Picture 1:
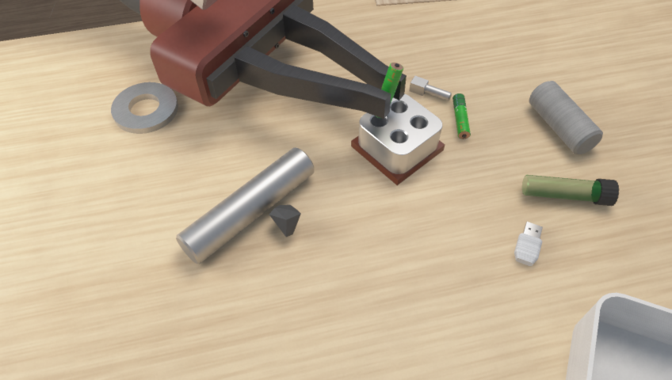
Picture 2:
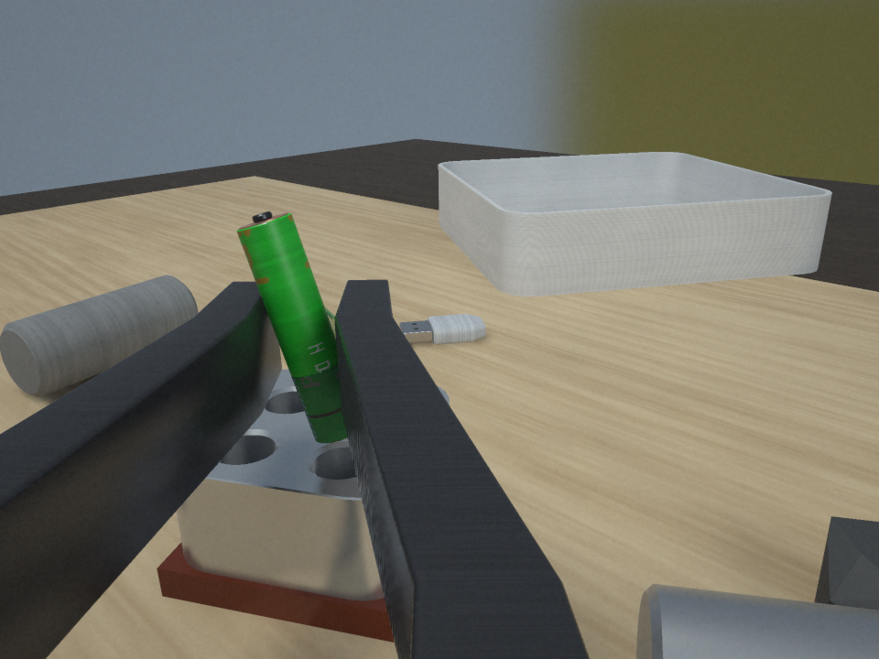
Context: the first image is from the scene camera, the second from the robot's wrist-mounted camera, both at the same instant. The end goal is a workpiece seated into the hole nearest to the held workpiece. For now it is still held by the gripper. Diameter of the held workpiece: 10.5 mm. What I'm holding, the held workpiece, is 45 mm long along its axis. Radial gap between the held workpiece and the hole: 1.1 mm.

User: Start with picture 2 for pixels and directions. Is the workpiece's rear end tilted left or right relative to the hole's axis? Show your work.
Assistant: Tip at (340, 431)
30 mm back along its center line: (289, 291)
If it were straight, that would be at (330, 289)
The difference has a component of 41.2 px left
At about 5.43 px/mm, that's 41.2 / 5.43 = 7.6 mm
Its rear end leans asin(7.6 / 30) = 15° that way, so its tip points right
Answer: left

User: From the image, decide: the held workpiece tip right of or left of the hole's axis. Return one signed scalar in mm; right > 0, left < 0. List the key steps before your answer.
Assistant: Tip at (340, 431), hole at (342, 459)
Gap along the axis ≈ 6.5 mm
Pushed straight in, it lands at (342, 459)
Its miss has a component of 0.0 px left
Scale that way ≈ 4.97 px/mm
Offset = 0.0 / 4.97 = 0.0 mm
Answer: 0.0

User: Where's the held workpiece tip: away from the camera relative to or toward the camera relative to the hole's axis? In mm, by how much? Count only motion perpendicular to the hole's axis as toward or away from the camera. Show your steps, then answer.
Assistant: Picture 2: tip at (340, 431), hole at (342, 459)
Picture 1: tip at (379, 114), hole at (379, 120)
Let g be the gap along the axis, d the offset away from picture 2's camera, and s the offset to the right in picture 2
s ≈ 0.0 mm
In picture 2 it looks 5.5 mm out along the axis: 0.85 g + 0.52 d = 5.5
In picture 1 it looks 0.0 mm across the axis (right is positive): 0.95 d - 0.3 s = 0.0
Solving: g = 6.5 mm, d = 0.0 mm
Answer: 0.0 mm

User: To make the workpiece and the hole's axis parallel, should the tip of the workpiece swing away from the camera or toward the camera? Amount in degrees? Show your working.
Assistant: If it were straight, the workpiece would be seen about 61° from end-on
It's seen about 69° from end-on
Its rear end leans 69 - 61 = 8° away from the camera, so its tip points toward the camera
Answer: 8° away
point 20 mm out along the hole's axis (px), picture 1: (380, 102)
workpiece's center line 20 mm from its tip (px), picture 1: (387, 93)
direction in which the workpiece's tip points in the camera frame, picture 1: [-0.23, 0.70, 0.68]
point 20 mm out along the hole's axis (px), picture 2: (336, 370)
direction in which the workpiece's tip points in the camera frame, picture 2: [0.29, 0.92, 0.26]
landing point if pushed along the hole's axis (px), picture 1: (378, 120)
